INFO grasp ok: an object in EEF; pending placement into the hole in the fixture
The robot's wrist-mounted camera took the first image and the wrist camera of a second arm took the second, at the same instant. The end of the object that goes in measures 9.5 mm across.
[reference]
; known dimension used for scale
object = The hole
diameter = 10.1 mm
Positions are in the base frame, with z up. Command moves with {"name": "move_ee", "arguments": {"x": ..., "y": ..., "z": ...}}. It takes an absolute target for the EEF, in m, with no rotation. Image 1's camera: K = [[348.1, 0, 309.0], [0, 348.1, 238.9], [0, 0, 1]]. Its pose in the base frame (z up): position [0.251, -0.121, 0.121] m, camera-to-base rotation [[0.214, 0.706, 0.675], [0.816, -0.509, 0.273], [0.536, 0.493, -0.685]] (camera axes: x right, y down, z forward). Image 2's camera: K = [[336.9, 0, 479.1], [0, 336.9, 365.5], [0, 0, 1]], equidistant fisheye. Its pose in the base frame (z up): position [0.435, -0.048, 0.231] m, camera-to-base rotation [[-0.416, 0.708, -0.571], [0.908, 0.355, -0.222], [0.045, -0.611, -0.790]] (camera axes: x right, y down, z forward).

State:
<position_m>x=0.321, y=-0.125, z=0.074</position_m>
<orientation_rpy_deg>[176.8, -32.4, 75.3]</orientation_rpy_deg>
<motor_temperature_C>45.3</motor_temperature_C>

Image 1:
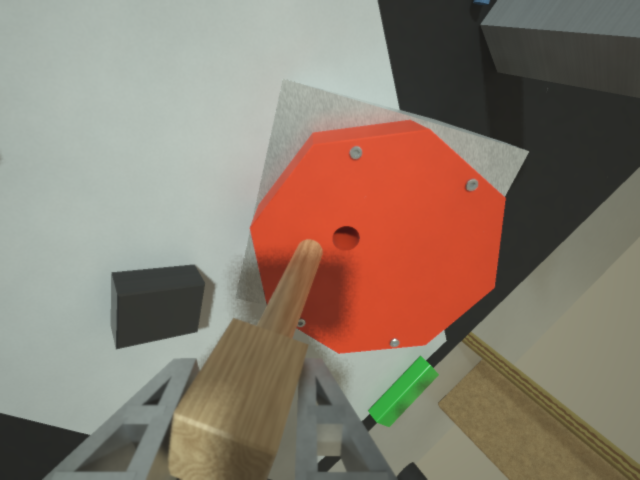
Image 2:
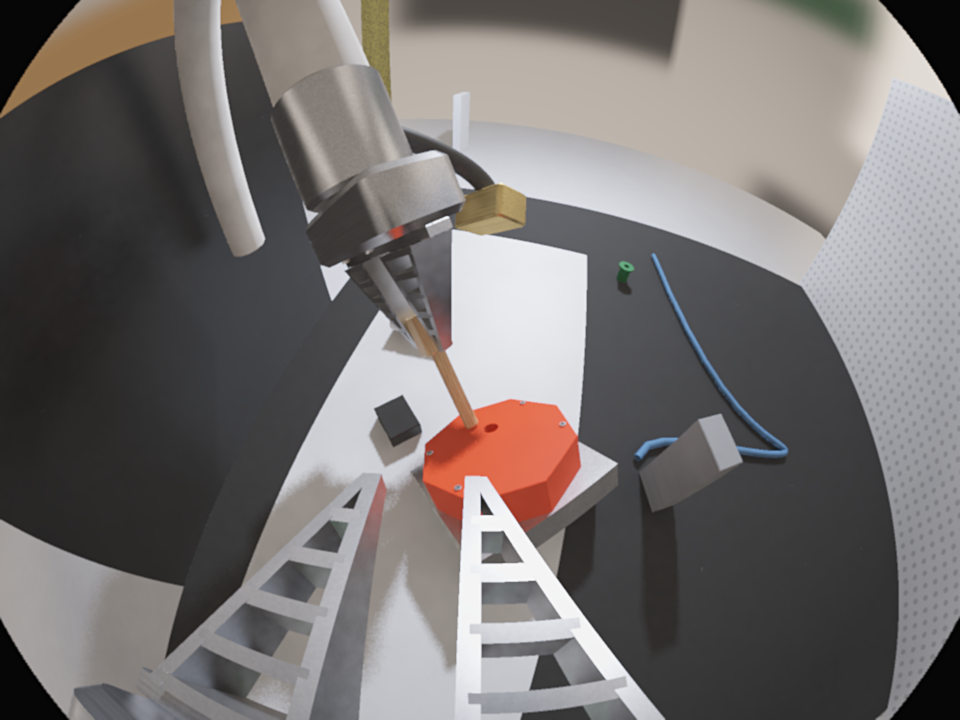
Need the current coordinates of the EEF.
x=0.321, y=-0.125, z=0.074
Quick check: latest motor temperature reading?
45.3 C
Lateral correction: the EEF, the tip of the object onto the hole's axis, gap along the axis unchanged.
{"name": "move_ee", "arguments": {"x": 0.320, "y": -0.113, "z": 0.080}}
